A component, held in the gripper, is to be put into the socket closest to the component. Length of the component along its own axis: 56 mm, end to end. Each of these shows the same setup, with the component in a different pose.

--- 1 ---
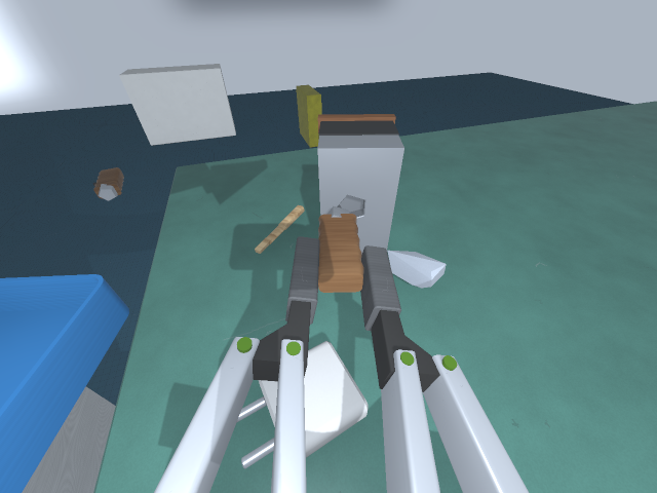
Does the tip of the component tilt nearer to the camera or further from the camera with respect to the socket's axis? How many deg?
1° further

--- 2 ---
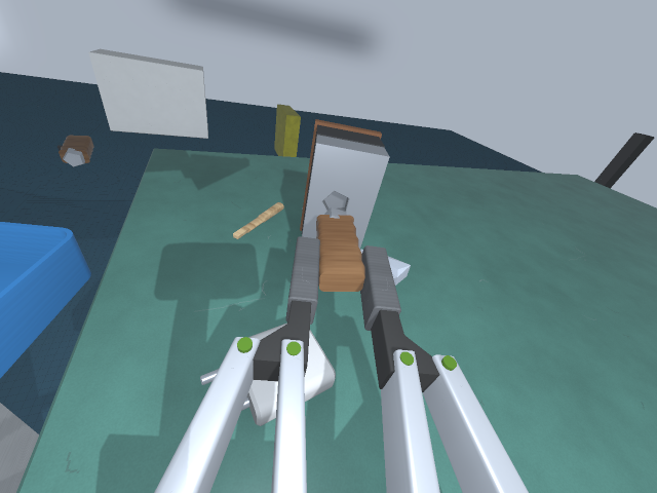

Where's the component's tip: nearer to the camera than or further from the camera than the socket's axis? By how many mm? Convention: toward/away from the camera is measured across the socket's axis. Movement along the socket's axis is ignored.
4.8 mm nearer

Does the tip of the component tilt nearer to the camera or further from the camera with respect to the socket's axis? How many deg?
2° nearer

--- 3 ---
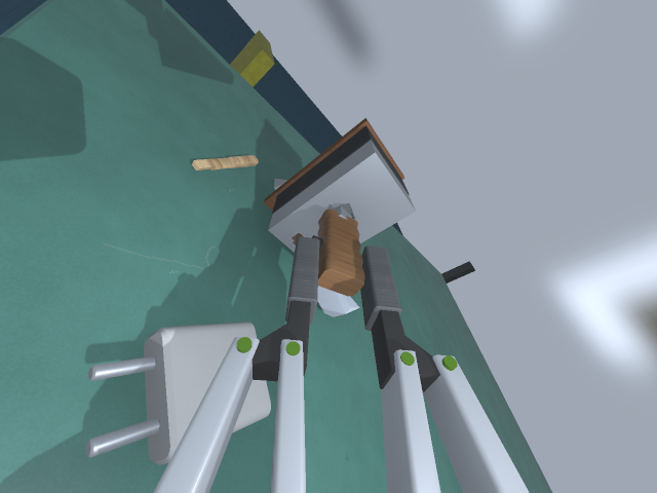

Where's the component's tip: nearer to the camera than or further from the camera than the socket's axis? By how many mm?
1.5 mm nearer

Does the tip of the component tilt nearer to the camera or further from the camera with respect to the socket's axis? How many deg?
0°

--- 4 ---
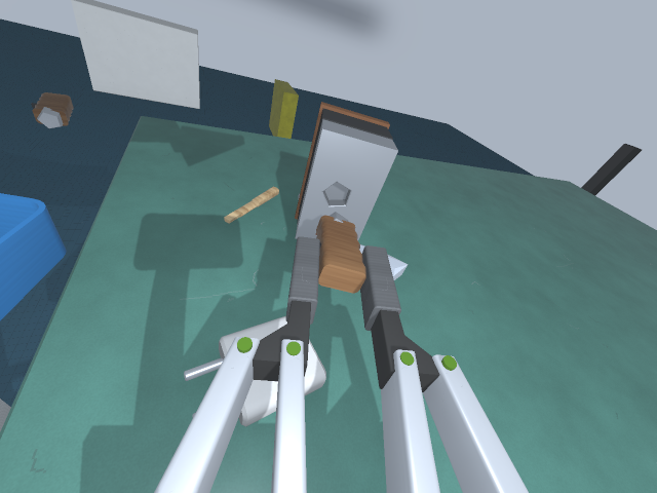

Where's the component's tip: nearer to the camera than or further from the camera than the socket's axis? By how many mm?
7.0 mm further

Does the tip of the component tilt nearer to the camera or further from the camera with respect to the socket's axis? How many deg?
7° further
